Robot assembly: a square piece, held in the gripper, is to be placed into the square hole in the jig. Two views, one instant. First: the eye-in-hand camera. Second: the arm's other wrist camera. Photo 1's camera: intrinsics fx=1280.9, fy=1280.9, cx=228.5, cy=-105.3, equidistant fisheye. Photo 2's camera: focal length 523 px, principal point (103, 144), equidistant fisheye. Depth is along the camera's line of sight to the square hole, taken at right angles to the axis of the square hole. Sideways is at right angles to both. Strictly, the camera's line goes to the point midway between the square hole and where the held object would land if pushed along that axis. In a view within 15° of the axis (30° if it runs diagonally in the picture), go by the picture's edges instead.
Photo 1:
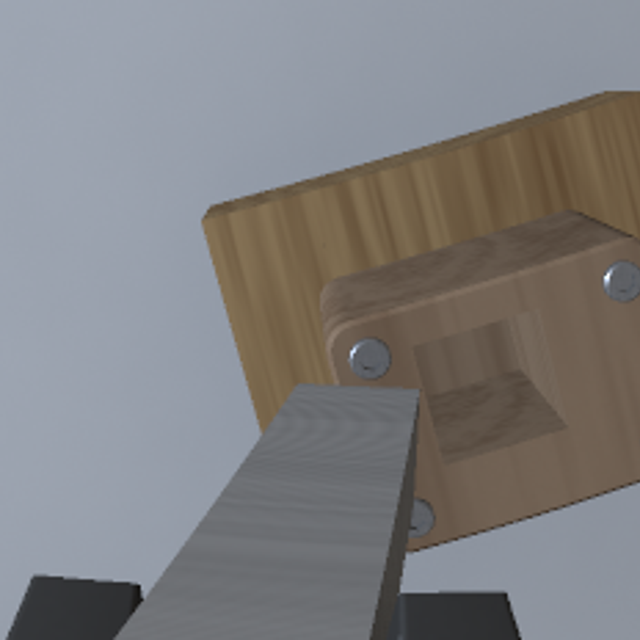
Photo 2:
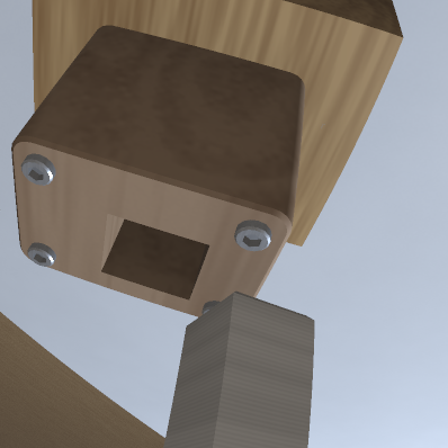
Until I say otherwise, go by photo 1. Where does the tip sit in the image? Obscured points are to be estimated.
(356, 442)
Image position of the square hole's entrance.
(491, 388)
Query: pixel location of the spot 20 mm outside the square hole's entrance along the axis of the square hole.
(517, 427)
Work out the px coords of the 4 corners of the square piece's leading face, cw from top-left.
(306, 389), (412, 394), (406, 494), (301, 488)
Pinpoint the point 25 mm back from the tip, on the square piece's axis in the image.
(336, 495)
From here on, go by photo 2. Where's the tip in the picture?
(249, 318)
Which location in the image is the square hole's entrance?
(151, 260)
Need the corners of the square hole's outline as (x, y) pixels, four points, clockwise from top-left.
(107, 213), (209, 245), (189, 300), (100, 271)
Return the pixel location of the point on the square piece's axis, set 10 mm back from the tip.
(243, 374)
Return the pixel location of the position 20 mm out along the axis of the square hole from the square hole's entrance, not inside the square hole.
(113, 357)
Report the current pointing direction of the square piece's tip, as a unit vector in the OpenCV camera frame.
[0.23, -0.70, 0.67]
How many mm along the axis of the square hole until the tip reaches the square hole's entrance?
6.0 mm
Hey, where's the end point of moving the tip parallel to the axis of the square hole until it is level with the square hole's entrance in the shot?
(255, 290)
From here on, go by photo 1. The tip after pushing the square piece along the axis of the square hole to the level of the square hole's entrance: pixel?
(354, 430)
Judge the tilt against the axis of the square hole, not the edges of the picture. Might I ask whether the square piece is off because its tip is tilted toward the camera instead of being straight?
No
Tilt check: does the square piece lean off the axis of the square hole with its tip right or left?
Right
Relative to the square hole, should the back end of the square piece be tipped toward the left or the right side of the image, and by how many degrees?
Toward the right side, 6 degrees
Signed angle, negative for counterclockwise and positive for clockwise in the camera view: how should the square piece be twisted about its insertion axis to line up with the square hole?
-17°
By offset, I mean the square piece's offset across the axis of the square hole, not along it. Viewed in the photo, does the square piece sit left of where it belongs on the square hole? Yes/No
Yes
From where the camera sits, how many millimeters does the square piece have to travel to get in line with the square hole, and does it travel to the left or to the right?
19.0 mm, to the right
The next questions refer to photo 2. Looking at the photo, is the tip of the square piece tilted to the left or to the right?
To the left.
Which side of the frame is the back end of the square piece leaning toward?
Right
